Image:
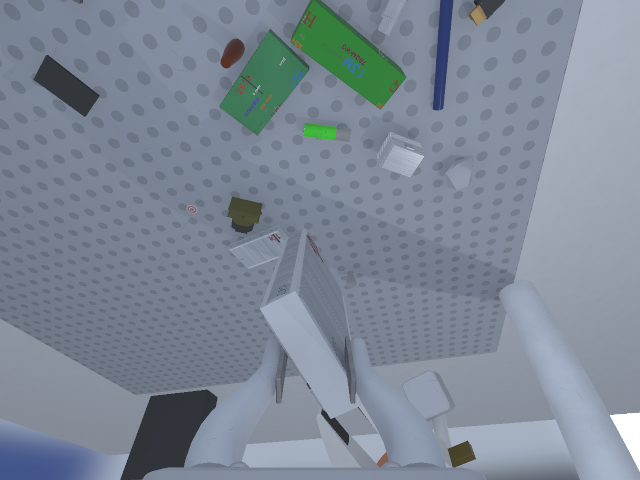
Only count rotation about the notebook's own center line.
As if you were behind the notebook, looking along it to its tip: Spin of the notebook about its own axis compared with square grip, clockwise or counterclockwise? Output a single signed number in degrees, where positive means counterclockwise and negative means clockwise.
29

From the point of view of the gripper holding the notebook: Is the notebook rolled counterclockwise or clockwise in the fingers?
counterclockwise

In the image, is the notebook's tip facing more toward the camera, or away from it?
away
